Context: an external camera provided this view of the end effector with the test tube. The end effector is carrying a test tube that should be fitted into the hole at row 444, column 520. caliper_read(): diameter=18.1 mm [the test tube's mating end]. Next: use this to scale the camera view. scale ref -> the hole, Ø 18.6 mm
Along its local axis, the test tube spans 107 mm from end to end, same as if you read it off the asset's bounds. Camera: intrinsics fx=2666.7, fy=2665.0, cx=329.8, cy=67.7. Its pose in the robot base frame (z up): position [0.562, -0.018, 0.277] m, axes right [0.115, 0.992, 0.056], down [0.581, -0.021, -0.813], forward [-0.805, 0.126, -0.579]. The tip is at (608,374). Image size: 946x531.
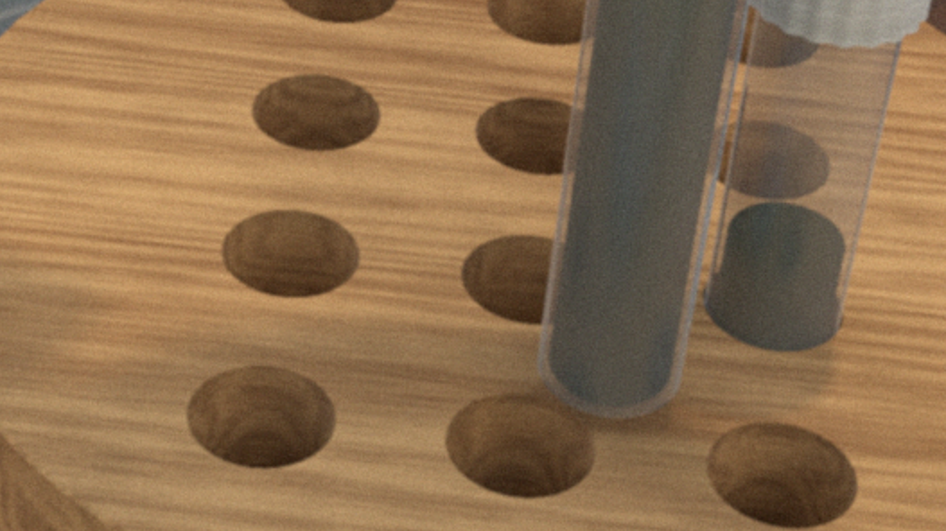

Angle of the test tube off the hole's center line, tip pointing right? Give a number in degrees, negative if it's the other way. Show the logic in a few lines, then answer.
Tip at (608,374)
50 mm back along its center line: (660,47)
If it were straight, that would be at (658,49)
The difference has a component of 1.3 px right
At about 8.77 px/mm, that's 1.3 / 8.77 = 0.1 mm
Its upper end leans asin(0.1 / 50) = 0° that way
Final answer: 0

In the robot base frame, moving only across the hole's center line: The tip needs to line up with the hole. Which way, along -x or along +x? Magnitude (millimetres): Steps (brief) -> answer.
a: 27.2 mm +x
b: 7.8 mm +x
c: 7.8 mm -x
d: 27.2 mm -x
Move right ≈ -9.5 mm, along [0.28, 0.96, 0.00]
Move farther from the camera ≈ -10.9 mm, along [-0.96, 0.28, 0.00]
x: -9.5 × 0.28 + -10.9 × -0.96 = 7.8 mm
Final answer: b

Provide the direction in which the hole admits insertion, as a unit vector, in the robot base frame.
[0.00, 0.00, -1.00]

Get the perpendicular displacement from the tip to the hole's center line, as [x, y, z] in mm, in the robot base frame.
[7.8, -12.2, 0.0]

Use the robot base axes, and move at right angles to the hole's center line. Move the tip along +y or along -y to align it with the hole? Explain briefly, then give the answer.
Move right ≈ -9.5 mm, along [0.28, 0.96, 0.00]
Move farther from the camera ≈ -10.9 mm, along [-0.96, 0.28, 0.00]
y: -9.5 × 0.96 + -10.9 × 0.28 = -12.2 mm
Final answer: -y

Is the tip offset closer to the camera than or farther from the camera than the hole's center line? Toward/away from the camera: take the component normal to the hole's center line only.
farther

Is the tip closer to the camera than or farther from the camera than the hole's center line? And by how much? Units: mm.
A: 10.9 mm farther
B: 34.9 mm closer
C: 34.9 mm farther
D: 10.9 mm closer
A

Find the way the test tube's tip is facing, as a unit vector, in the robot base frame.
[0.01, -0.01, -1.00]

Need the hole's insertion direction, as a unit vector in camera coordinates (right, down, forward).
[-0.06, 0.81, 0.58]

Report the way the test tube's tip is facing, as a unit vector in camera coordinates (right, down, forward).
[-0.06, 0.82, 0.57]

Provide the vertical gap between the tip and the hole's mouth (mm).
4.1 mm

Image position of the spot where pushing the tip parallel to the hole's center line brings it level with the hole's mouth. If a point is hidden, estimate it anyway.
(604,398)
